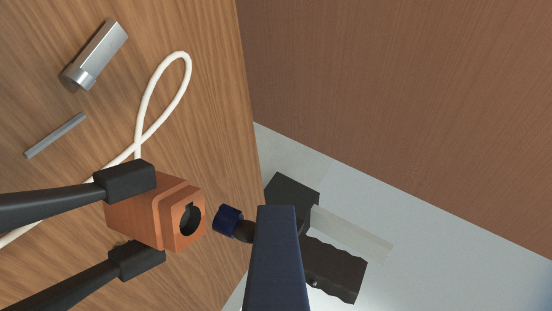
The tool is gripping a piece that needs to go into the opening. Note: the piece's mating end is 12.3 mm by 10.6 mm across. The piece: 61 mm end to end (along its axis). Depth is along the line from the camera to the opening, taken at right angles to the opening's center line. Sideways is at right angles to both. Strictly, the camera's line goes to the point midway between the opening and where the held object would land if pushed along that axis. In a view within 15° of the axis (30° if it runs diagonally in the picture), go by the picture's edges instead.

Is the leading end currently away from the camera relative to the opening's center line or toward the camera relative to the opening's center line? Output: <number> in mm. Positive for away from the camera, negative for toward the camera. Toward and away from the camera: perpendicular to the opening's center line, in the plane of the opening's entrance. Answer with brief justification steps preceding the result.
Leading end at (218, 218), opening at (190, 221)
Gap along the axis ≈ 3.7 mm
Pushed straight in, it lands at (211, 215)
Its miss has a component of 17.3 px away from the camera
Scale that way ≈ 1.51 px/mm
Offset = 17.3 / 1.51 = 11.5 mm
=> 11.5

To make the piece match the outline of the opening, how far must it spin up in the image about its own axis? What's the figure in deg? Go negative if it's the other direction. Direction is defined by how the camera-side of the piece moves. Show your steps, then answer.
Across its leading end, its midline runs from (216, 229) to (220, 206)
Matched to the opening, that would run from (216, 229) to (220, 206)
So it's rolled about 0°
=> 0

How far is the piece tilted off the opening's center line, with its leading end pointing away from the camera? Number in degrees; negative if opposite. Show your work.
If it were straight, the piece would be seen about 55° from end-on
It's seen about 72° from end-on
Its back end leans 72 - 55 = 17° away from the camera, so its leading end points toward the camera
=> -17

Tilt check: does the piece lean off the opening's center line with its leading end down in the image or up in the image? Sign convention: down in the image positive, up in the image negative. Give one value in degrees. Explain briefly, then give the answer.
Leading end at (218, 218)
50 mm back along its center line: (332, 269)
If it were straight, that would be at (330, 257)
The difference has a component of 10.3 px down in the image
At about 2.82 px/mm, that's 10.3 / 2.82 = 3.7 mm
Its back end leans asin(3.7 / 50) = 4° that way, so its leading end points up in the image
=> -4
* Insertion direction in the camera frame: [-0.85, -0.20, 0.49]
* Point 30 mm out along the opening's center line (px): (254, 244)
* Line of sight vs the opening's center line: 52°
